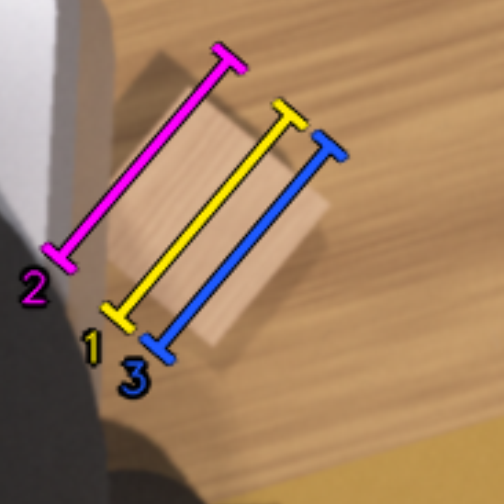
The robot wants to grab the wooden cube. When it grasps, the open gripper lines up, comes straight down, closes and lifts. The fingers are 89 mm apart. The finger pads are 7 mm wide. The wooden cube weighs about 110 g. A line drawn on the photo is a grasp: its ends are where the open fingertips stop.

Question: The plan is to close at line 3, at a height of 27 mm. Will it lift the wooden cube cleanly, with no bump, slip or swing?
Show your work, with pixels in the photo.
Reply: Open fingertips: (157, 349) and (329, 146)
Way in: clear.
The fingers overlap it by 30 mm from their tips.
Width at the pads: 56 mm
Once gripped, the pads press on it head-on.
Weight: about 110 g
Center of mass: (199, 210), 19 mm horizontally from the middle of where it's gripped
The pads can hold that.
Answer: Yes
